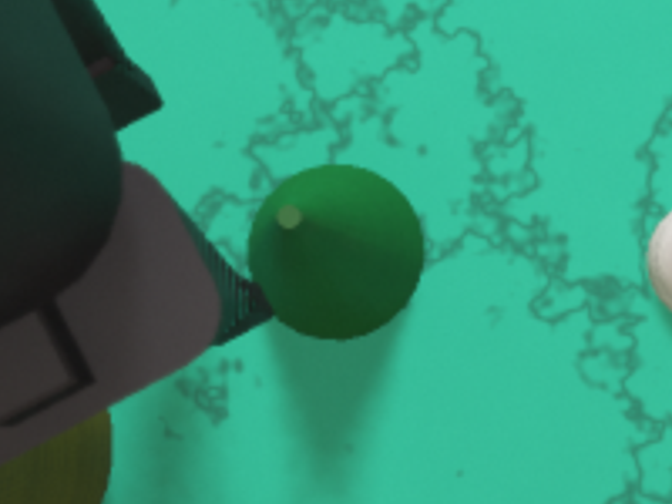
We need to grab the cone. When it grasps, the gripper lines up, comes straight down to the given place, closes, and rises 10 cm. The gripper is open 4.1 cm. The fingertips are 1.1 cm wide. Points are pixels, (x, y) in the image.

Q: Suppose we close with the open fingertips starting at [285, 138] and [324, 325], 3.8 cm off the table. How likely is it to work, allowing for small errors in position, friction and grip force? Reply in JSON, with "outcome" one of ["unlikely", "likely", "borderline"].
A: {"outcome": "likely"}
